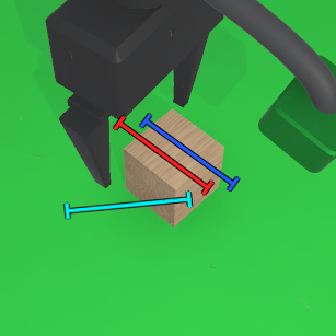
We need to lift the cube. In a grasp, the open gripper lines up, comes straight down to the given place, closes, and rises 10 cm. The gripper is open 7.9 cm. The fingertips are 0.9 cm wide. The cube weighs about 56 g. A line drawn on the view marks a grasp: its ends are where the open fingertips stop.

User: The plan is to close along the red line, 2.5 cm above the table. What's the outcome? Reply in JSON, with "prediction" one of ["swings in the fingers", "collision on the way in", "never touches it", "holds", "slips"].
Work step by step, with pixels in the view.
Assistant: Open fingertips: [119, 122] and [207, 187]
Way in: clear.
The fingers overlap it by 2.1 cm from their tips.
Width at the pads: 4.5 cm
Once gripped, the pads press on it head-on.
Weight: about 56 g
Center of mass: [172, 168], 0.3 cm horizontally from the middle of where it's gripped
The pads can hold that.
Answer: {"prediction": "holds"}
